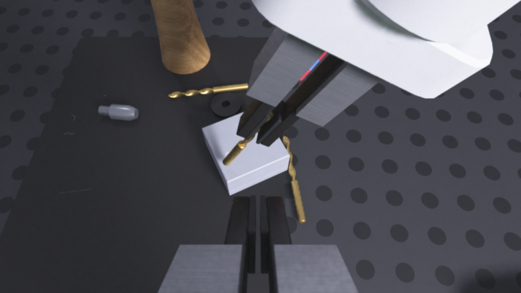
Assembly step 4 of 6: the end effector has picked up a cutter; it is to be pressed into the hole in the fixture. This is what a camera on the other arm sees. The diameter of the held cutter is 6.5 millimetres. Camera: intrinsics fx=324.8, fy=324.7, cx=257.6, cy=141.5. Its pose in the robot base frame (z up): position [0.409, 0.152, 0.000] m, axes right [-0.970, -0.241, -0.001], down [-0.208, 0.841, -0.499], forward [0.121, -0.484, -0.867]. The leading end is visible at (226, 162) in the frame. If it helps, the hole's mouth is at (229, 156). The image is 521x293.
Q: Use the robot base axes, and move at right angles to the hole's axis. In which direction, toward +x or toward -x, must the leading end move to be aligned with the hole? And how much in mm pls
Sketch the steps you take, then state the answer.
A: Move to the right ≈ 3.7 mm, along [-0.90, -0.43, 0.00]
Move away from the viewer ≈ 9.2 mm, along [0.43, -0.90, 0.00]
x: 3.7 × -0.9 + 9.2 × 0.43 = 0.6 mm
Answer: +x, 0.6 mm
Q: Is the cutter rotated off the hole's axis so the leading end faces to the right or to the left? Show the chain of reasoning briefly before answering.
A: Leading end at (226, 162)
30 mm back along its center line: (238, 148)
If it were straight, that would be at (222, 144)
The difference has a component of 15.0 px to the right
At about 1.33 px/mm, that's 15.0 / 1.33 = 11.3 mm
Its upper end leans asin(11.3 / 30) = 22° that way, so its leading end points to the left
Answer: left
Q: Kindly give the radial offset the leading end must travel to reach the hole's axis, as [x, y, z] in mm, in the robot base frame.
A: [0.7, -9.9, 0.0]
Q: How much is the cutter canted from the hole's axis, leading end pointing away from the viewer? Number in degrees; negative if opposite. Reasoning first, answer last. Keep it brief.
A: Leading end at (226, 162)
30 mm back along its center line: (238, 148)
If it were straight, that would be at (222, 144)
The difference has a component of 4.8 px toward the viewer
At about 1.15 px/mm, that's 4.8 / 1.15 = 4.2 mm
Its upper end leans asin(4.2 / 30) = 8° that way, so its leading end points away from the viewer
Answer: 8
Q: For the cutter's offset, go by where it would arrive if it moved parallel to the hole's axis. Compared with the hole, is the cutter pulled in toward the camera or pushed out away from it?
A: Pulled in
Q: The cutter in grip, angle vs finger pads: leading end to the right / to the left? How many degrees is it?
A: 0 degrees
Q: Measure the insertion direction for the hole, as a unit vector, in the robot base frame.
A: [0.00, 0.00, -1.00]
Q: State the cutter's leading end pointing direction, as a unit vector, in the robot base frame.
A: [0.40, 0.04, -0.92]
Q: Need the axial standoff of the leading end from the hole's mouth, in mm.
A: 7.3 mm
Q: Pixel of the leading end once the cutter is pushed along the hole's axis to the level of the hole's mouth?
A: (226, 166)
